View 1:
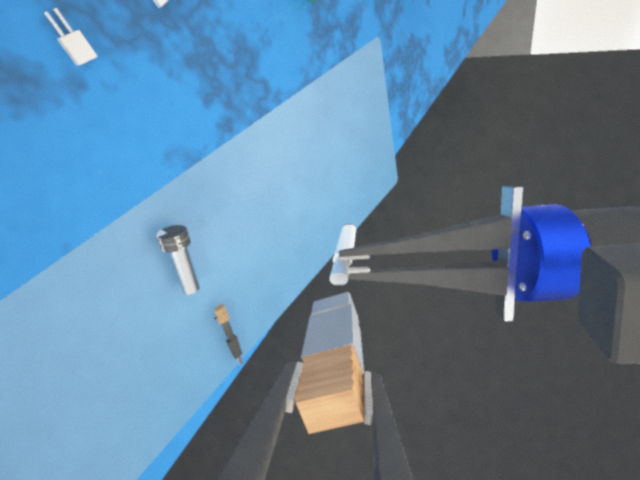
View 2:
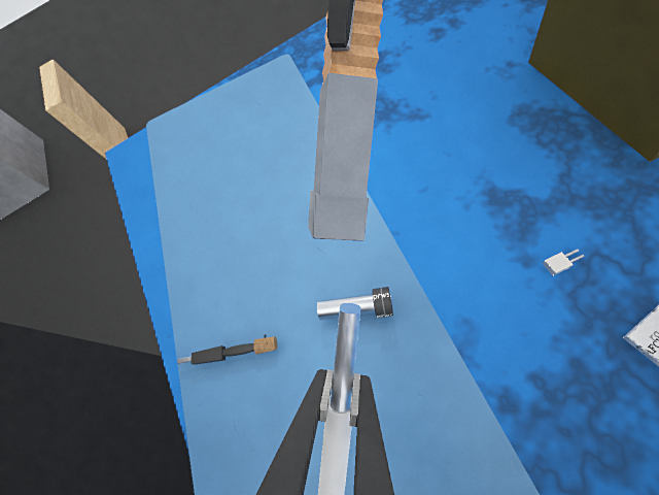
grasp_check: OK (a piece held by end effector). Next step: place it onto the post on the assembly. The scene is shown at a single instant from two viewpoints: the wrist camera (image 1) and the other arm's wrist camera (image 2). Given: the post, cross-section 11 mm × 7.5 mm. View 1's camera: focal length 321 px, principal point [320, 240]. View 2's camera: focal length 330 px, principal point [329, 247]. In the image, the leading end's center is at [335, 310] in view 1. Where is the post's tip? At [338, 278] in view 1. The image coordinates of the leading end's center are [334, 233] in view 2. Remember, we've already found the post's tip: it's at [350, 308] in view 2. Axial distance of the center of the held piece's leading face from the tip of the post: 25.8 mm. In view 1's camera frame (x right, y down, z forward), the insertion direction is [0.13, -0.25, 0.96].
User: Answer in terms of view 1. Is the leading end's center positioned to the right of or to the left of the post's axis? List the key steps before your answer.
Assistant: Leading end at [335, 310], post at [338, 278]
Gap along the axis ≈ 25.8 mm
Pushed straight on, it lands at [339, 291]
Its miss has a component of 2.7 px right
Scale that way ≈ 1.63 px/mm
Offset = 2.7 / 1.63 = 1.7 mm
Answer: Right
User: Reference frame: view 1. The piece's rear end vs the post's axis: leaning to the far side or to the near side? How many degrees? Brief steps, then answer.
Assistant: If it were straight, the piece would be seen about 27° from end-on
It's seen about 27° from end-on
Its rear end leans 27 - 27 = 0°
Answer: 0°
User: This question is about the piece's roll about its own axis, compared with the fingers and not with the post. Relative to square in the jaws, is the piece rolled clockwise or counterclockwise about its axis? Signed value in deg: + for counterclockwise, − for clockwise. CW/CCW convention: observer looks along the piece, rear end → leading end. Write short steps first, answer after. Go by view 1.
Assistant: Across its leading end, its midline runs from [317, 315] to [353, 305]
Square in the fingers, that would run from [316, 308] to [354, 312]
So it's rolled about 23° counterclockwise
Answer: +23
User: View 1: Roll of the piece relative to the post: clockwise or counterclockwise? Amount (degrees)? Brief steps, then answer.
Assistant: Across its leading end, its midline runs from [317, 315] to [353, 305]
Matched to the post, that would run from [316, 310] to [354, 310]
So it's rolled about 16° counterclockwise
Answer: Counterclockwise, 16°
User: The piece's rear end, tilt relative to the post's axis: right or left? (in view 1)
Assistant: Right
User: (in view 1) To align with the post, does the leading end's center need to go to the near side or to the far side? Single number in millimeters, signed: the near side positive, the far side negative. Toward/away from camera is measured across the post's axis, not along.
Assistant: +7.9
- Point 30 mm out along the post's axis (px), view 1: [334, 299]
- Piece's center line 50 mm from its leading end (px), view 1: [332, 369]
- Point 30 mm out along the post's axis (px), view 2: [358, 224]
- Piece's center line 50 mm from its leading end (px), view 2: [347, 75]
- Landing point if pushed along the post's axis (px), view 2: [327, 305]
